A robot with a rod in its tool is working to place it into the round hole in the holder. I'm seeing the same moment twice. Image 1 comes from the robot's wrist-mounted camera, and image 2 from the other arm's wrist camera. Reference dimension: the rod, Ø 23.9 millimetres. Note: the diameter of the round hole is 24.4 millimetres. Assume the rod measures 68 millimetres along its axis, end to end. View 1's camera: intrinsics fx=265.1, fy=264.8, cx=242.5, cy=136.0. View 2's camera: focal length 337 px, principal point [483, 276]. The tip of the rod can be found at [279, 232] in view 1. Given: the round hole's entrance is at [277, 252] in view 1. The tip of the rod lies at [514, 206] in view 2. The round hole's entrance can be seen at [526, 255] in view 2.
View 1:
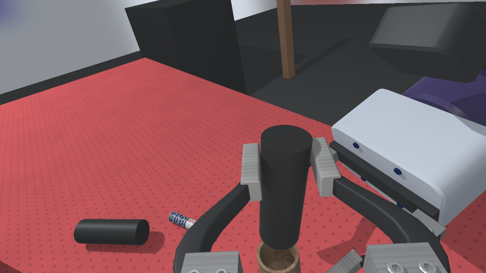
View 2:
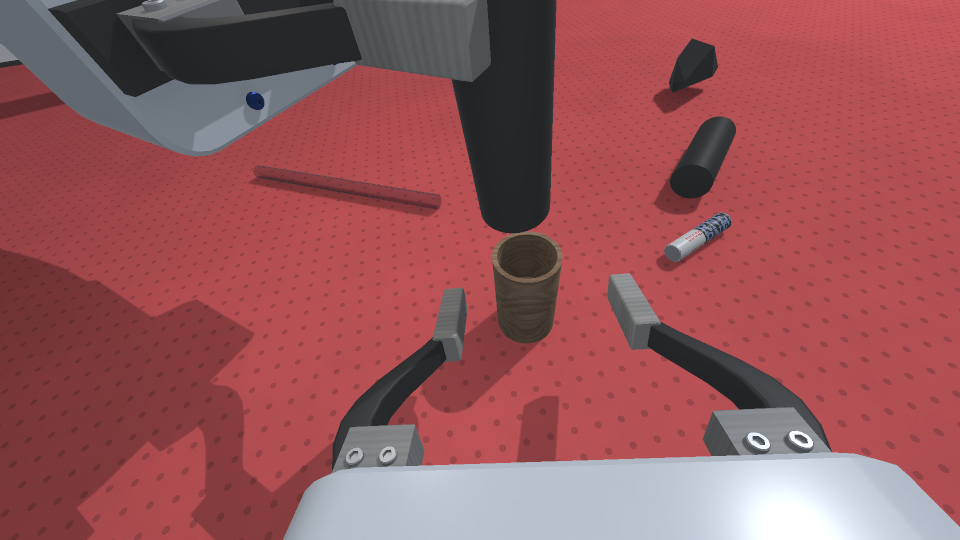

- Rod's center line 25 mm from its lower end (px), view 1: [281, 202]
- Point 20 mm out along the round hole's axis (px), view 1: [274, 234]
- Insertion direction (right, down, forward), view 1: [0.17, 0.83, 0.53]
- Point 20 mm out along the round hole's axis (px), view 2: [527, 217]
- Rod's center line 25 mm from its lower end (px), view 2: [509, 144]
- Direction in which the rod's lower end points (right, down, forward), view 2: [0.14, 0.53, 0.84]
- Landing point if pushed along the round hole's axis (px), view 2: [515, 257]
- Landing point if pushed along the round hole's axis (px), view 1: [282, 257]
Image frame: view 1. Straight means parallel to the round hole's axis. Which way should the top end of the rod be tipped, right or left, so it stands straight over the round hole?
It should be tipped left.
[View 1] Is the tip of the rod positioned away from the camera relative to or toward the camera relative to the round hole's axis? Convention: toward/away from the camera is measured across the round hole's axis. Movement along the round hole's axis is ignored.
Toward
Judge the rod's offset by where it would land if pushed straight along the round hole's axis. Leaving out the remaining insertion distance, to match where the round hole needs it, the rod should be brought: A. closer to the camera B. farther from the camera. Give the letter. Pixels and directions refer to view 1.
B
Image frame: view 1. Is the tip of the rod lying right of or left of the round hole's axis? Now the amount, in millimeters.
Right, 2.9 mm
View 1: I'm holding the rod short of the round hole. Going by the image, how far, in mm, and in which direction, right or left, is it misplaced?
2.9 mm, right
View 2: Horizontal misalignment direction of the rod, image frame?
left
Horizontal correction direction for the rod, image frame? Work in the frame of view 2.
right
